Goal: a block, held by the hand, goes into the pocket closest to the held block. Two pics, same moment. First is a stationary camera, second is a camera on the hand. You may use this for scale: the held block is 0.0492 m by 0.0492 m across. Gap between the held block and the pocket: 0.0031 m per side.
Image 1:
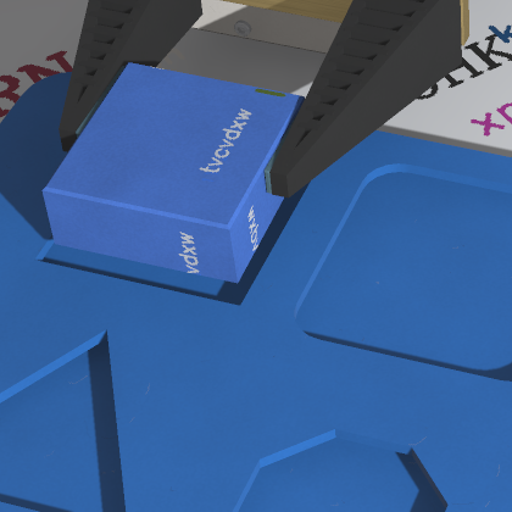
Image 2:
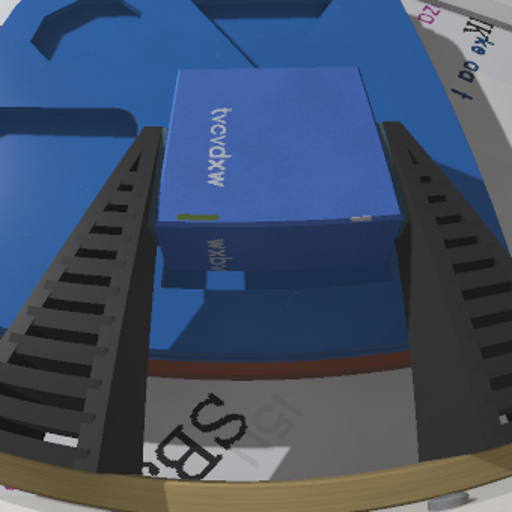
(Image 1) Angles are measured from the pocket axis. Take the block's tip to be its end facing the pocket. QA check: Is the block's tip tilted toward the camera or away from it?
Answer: The tip is tilted 1.8° away from the camera.
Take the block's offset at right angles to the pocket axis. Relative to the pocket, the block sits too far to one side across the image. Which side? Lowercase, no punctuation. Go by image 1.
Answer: right
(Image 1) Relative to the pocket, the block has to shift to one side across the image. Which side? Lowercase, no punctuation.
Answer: left
